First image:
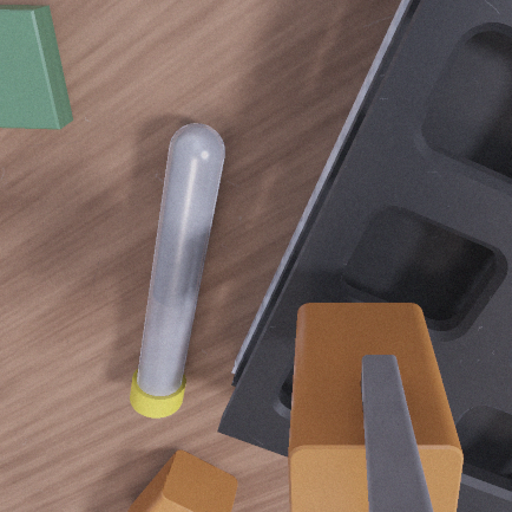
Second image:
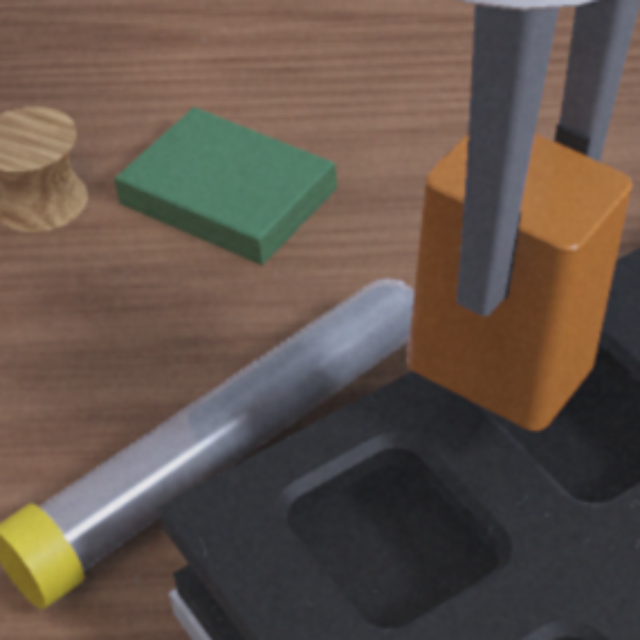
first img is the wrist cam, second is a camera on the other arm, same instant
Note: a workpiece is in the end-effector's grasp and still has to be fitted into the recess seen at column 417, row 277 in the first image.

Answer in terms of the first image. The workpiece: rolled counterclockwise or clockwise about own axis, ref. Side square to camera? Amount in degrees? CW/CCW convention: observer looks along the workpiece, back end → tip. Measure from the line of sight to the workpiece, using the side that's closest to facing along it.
clockwise, 6 deg

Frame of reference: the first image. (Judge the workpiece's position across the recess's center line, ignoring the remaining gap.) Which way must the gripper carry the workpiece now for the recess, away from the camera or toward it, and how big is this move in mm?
Toward the camera, 8.4 mm.

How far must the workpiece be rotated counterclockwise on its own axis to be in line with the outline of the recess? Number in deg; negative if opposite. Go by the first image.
-23

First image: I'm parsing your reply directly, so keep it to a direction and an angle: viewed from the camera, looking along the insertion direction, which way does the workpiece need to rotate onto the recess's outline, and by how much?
clockwise 23°

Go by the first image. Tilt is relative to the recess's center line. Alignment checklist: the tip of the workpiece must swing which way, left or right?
right

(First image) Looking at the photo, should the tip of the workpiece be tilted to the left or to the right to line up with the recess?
To the right.

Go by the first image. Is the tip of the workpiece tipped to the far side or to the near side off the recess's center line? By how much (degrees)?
far side, 3 deg

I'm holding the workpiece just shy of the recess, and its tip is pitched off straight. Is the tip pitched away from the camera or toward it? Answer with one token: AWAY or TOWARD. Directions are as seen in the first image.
AWAY

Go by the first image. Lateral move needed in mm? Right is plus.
15.0 mm

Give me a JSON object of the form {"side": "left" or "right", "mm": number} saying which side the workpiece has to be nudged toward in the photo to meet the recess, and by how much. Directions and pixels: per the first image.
{"side": "right", "mm": 15.0}
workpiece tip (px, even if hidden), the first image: (358, 342)
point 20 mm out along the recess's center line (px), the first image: (423, 327)
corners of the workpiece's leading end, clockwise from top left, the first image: (299, 303), (421, 303), (414, 379), (300, 379)
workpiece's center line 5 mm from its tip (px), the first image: (360, 355)
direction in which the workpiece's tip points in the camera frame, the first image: [0.00, -0.42, 0.91]
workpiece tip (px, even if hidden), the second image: (500, 363)
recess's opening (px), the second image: (589, 412)
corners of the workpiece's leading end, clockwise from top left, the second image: (464, 297), (595, 361), (538, 434), (403, 365)
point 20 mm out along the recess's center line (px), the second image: (594, 340)
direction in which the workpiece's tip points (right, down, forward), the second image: [-0.09, 0.72, 0.69]
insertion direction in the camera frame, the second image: [0.02, 0.71, 0.70]
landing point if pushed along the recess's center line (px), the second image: (499, 416)
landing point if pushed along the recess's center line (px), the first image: (360, 305)

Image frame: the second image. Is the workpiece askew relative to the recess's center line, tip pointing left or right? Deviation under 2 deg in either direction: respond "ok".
left
